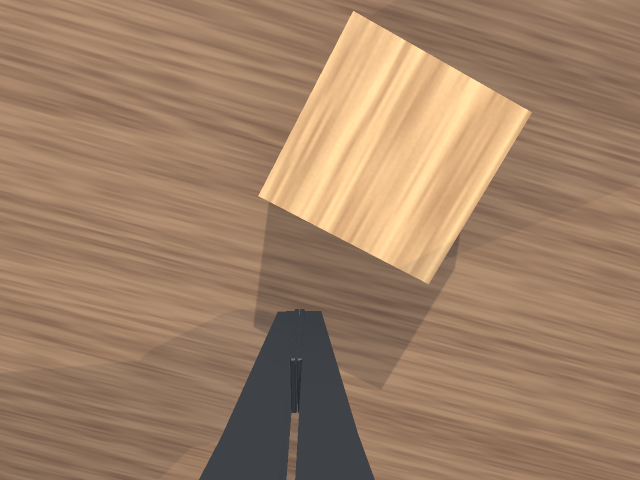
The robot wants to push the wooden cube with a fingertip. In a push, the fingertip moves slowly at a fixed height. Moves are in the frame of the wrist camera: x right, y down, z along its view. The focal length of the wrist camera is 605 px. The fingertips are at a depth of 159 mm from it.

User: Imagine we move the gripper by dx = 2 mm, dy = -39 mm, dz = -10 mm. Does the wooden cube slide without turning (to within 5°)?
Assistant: No.
